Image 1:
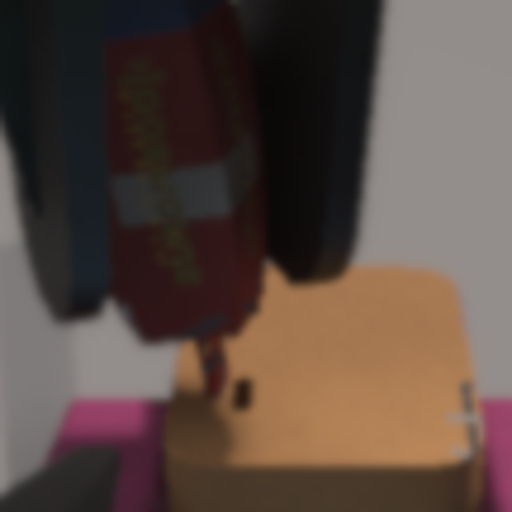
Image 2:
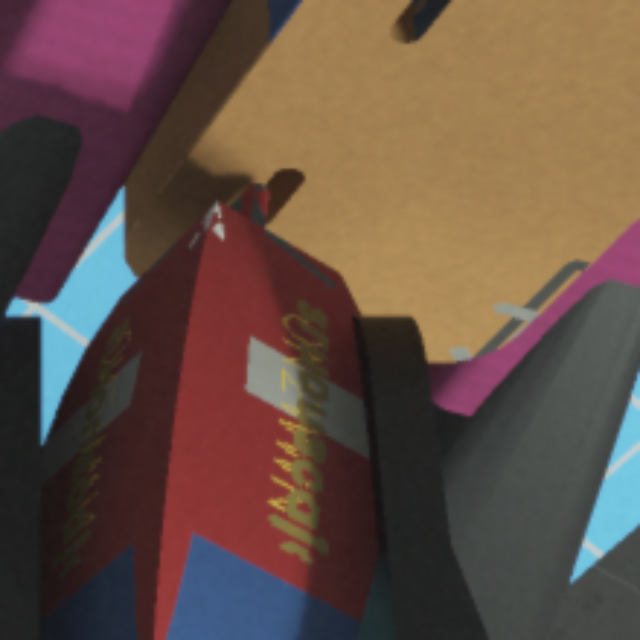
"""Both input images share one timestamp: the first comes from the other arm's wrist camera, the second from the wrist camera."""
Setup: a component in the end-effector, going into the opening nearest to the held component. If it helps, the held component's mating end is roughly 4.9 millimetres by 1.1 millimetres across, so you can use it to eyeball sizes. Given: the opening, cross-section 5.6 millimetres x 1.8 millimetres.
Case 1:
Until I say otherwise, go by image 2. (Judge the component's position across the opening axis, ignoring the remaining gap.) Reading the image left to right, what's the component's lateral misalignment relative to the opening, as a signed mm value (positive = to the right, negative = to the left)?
-1.9 mm
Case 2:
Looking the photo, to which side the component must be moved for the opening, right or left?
Right
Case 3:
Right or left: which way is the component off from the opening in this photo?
It's off to the left.
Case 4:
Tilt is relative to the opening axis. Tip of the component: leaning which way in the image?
Right
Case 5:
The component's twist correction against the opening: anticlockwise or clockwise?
The twist correction is anticlockwise.
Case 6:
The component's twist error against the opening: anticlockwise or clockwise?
The twist error is clockwise.
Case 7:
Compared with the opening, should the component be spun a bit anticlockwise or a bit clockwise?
anticlockwise
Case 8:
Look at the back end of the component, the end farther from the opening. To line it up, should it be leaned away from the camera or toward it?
Away
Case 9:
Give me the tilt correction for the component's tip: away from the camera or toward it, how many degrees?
Toward the camera, 10°
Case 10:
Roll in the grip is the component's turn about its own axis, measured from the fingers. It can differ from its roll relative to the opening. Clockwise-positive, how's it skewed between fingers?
+33°
